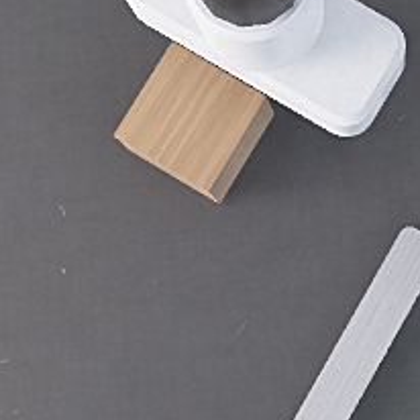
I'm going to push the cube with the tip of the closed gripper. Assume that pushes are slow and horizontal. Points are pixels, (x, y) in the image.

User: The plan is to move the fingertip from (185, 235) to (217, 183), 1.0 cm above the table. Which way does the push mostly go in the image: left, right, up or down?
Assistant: up

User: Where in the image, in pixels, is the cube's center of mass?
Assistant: (196, 124)

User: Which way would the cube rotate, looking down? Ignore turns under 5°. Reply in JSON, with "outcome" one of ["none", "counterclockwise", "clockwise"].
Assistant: {"outcome": "counterclockwise"}
